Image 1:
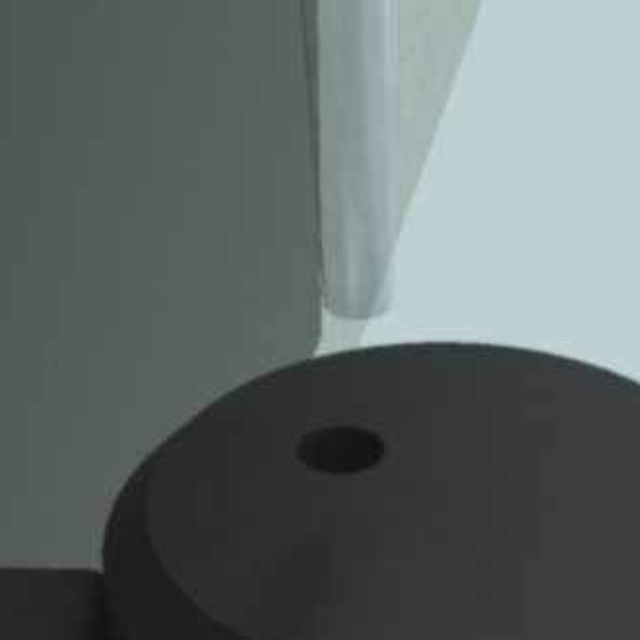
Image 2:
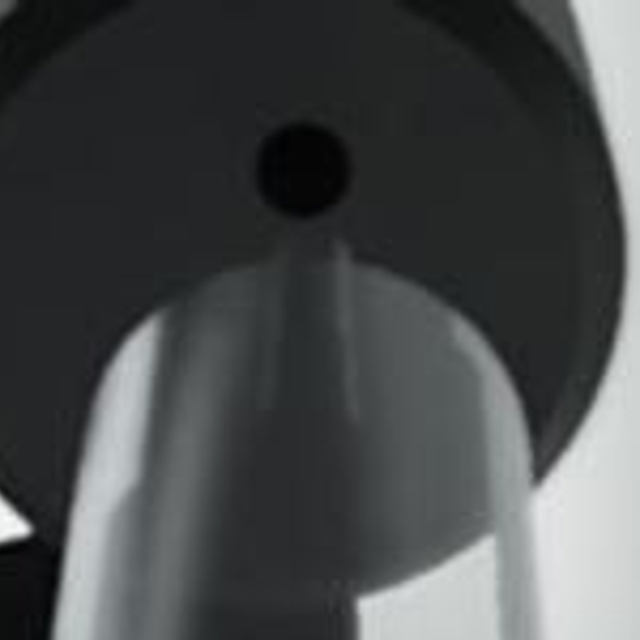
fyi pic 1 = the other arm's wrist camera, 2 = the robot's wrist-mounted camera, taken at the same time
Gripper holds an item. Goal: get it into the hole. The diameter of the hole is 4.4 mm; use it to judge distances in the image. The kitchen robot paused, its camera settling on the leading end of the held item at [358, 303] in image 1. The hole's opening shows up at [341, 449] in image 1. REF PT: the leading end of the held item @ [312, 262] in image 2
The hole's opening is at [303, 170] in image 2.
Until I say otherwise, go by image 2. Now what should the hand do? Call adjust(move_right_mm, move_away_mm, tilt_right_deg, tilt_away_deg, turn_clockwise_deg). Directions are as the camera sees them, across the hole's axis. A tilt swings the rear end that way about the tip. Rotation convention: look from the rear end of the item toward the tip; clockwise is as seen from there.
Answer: adjust(-0.2, -1.0, 2, 0, 0)
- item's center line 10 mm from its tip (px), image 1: [351, 94]
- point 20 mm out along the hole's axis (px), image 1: [329, 47]
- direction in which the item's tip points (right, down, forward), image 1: [0.00, 0.78, 0.62]
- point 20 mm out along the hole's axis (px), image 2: [311, 353]
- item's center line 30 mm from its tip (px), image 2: [303, 579]
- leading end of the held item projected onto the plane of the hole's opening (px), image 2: [308, 192]
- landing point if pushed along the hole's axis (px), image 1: [361, 449]
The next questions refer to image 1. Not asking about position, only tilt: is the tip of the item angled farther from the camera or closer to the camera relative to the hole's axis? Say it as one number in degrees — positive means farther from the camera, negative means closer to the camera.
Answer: 1
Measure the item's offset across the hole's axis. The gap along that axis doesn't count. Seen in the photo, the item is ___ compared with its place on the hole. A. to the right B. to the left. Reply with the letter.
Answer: A
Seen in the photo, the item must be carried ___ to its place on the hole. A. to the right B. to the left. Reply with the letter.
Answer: B
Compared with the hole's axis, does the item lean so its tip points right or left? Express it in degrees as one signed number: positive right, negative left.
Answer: 1
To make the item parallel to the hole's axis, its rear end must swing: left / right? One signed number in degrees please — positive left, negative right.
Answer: -1
